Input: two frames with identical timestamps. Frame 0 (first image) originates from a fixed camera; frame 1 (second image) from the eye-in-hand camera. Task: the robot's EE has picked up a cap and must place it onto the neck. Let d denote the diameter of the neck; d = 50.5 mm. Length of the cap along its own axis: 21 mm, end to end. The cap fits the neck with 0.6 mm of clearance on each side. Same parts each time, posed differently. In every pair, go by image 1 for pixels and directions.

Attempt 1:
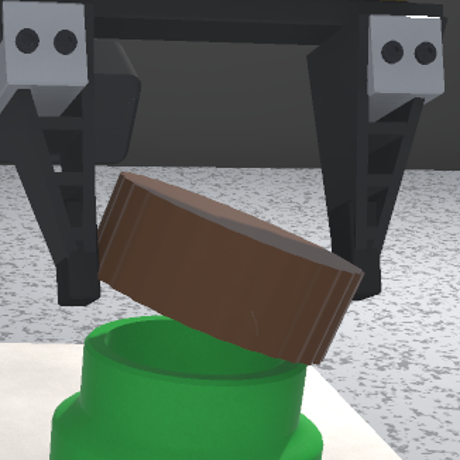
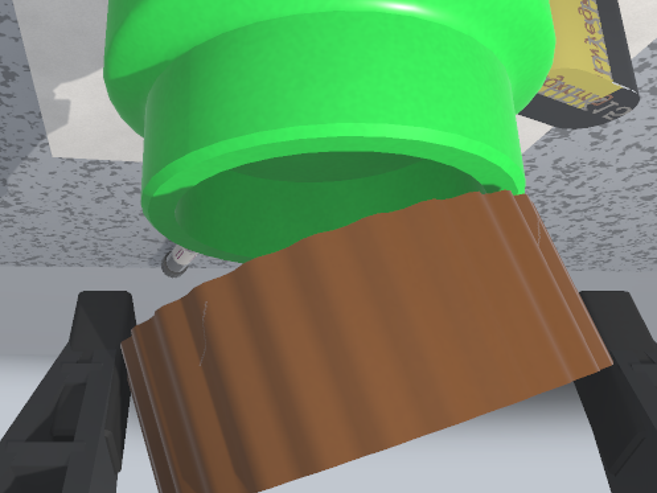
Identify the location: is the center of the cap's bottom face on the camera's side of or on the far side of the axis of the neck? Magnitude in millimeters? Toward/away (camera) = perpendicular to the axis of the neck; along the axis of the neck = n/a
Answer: camera's side, 3.0 mm
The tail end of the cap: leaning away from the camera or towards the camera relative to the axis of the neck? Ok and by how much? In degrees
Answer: away, 6°
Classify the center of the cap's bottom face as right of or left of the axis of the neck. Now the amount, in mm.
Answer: right, 0.8 mm

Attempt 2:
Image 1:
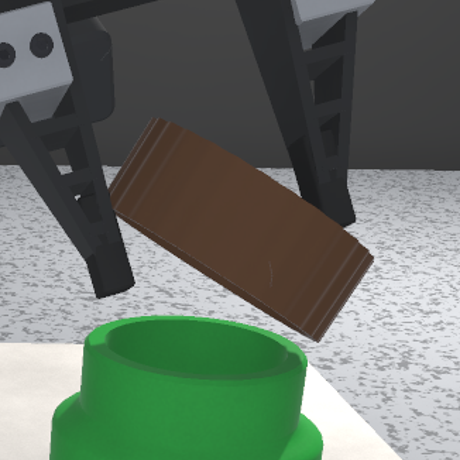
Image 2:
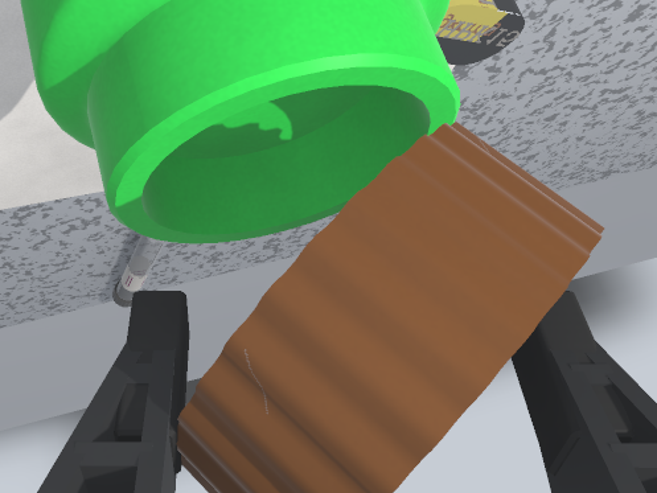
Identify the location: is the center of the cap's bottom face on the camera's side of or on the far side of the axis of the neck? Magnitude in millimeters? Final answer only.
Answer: camera's side, 2.8 mm
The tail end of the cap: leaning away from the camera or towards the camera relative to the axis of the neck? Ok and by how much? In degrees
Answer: away, 16°
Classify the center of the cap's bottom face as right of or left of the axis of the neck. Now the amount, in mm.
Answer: right, 1.1 mm

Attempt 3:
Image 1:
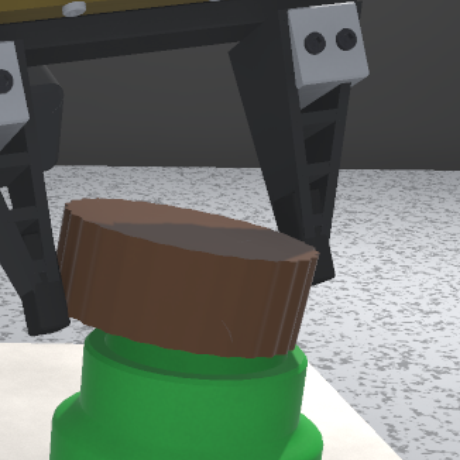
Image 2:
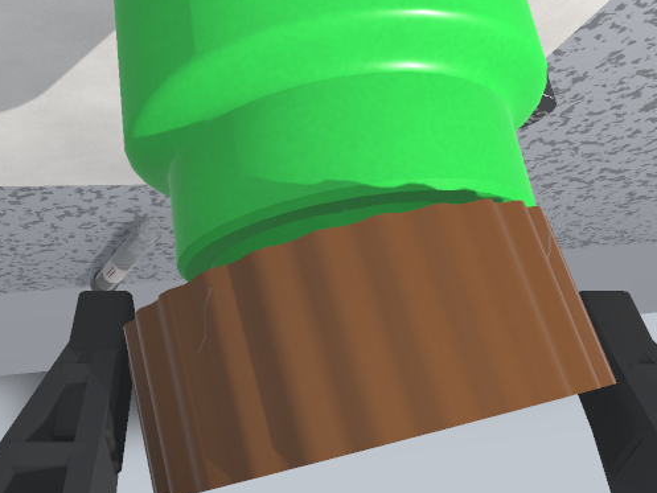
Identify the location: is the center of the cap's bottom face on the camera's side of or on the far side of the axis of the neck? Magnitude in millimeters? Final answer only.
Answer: far side, 1.6 mm
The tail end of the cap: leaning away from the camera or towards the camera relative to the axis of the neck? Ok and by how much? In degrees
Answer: away, 3°
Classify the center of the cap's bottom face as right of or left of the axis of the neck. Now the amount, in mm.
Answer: left, 6.0 mm

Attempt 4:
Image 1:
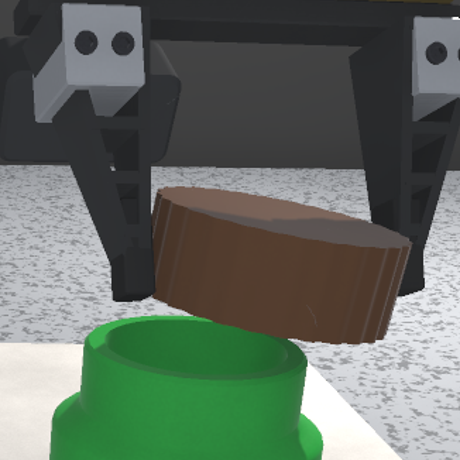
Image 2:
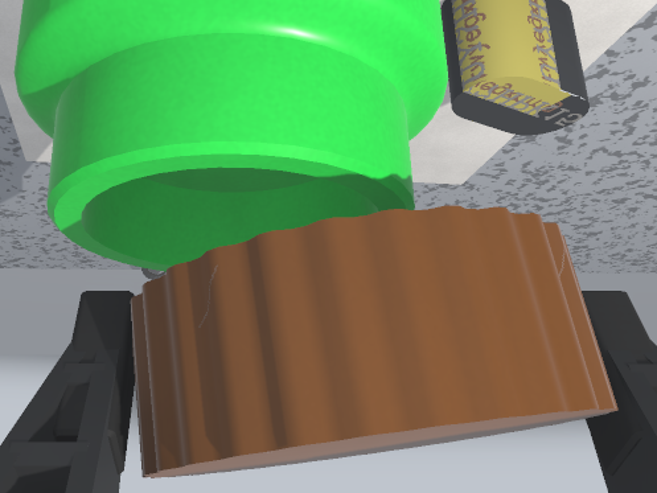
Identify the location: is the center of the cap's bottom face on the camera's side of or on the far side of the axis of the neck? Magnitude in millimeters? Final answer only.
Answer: far side, 6.5 mm
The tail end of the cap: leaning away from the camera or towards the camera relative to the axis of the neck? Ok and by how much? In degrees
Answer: away, 3°
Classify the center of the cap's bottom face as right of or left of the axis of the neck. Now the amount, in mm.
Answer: right, 13.5 mm

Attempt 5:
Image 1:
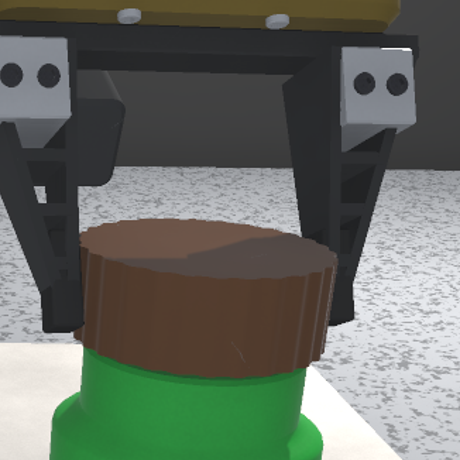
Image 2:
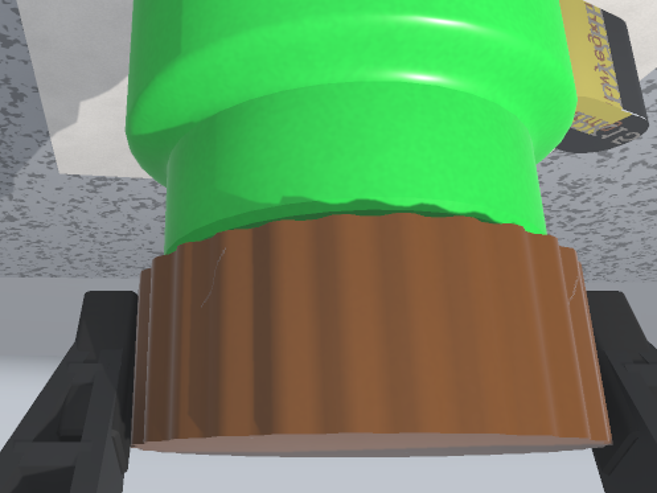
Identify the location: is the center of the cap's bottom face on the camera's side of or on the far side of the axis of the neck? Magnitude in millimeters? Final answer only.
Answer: 0.0 mm
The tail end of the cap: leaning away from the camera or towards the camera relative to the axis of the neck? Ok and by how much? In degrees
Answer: 0°
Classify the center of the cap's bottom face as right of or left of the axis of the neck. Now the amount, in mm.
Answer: 0.0 mm
